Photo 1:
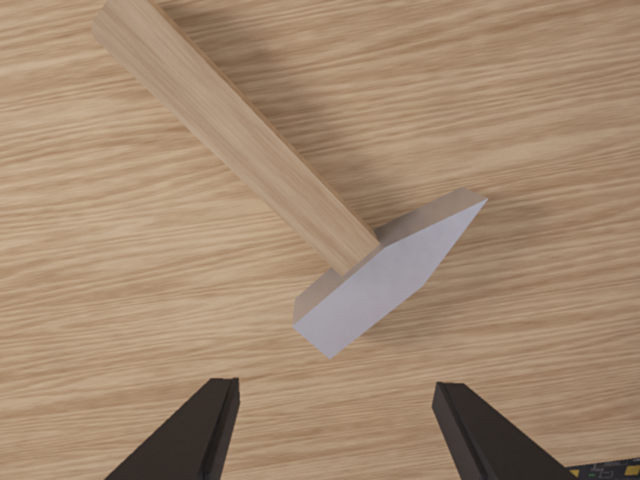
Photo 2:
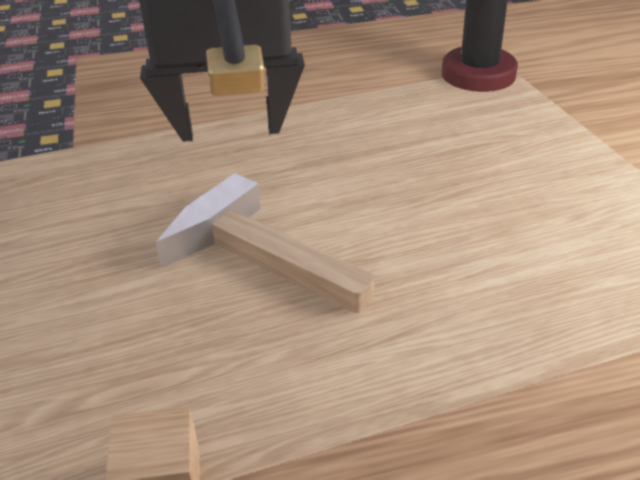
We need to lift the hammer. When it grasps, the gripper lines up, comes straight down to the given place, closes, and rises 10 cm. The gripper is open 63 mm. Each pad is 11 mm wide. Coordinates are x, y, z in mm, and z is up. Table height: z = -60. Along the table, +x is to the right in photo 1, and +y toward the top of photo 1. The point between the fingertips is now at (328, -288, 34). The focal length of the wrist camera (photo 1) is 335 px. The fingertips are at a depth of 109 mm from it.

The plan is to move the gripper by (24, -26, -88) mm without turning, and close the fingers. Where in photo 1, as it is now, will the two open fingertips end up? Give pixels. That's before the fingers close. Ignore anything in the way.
(315, 312) and (419, 315)

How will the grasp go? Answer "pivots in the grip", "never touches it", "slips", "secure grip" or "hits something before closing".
hits something before closing
